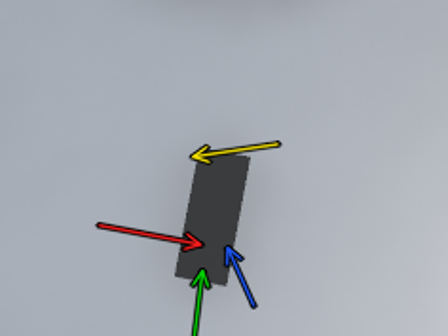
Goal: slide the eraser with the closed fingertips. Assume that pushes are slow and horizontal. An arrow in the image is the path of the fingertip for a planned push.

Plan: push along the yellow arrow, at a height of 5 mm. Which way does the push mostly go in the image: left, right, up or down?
left

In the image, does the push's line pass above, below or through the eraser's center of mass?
Above it

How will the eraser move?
It slides, and turns counterclockwise by about 45° (seen from above).
